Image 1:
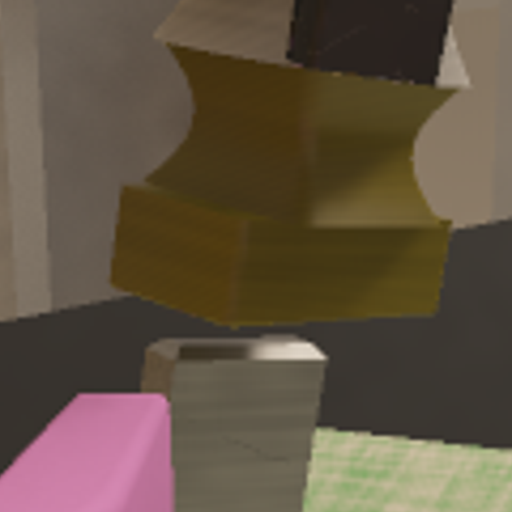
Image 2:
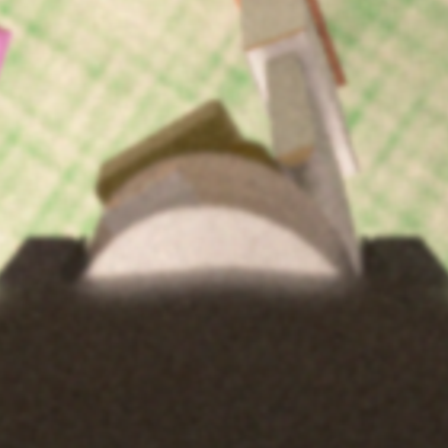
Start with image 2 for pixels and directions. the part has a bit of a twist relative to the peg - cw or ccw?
ccw

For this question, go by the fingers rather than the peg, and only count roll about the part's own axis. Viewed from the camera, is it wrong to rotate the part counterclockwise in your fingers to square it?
Yes

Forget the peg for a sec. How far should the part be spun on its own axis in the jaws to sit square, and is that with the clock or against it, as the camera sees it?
31 degrees with the clock

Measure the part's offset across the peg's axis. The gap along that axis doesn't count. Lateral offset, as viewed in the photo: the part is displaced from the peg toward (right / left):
Left
